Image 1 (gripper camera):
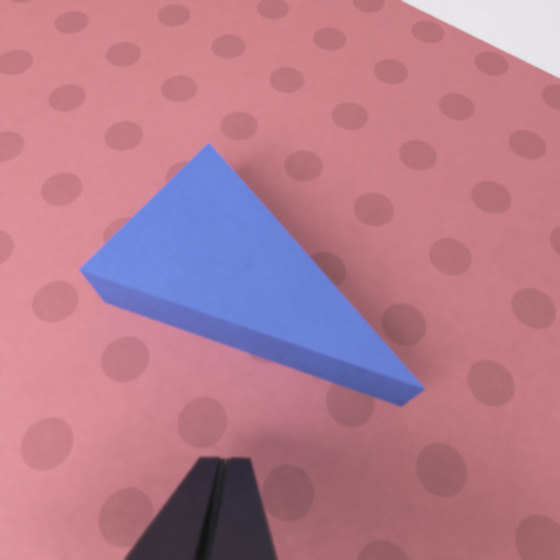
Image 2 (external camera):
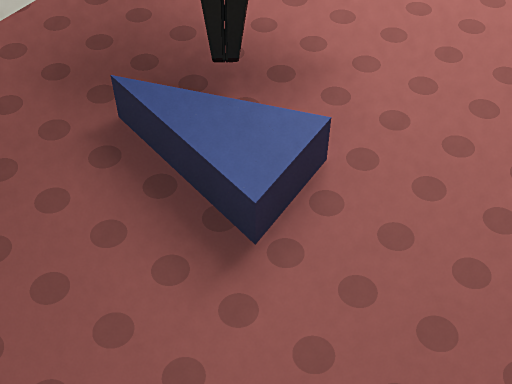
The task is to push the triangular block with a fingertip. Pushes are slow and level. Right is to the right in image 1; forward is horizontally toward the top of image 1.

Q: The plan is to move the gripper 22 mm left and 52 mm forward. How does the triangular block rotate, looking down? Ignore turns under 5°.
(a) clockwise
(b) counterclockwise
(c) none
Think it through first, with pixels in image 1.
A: The push goes from (225, 468) to (159, 273).
In image 1, it goes mostly up.
The center of mass is at (233, 275). Projected to the push's height, it's at (232, 269).
The push's line passes left of the center of mass.
Pushing up, left of the center of mass, turns it clockwise.
Answer: a

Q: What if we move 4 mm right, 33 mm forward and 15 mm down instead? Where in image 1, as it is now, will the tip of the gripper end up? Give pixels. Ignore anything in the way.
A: (246, 354)
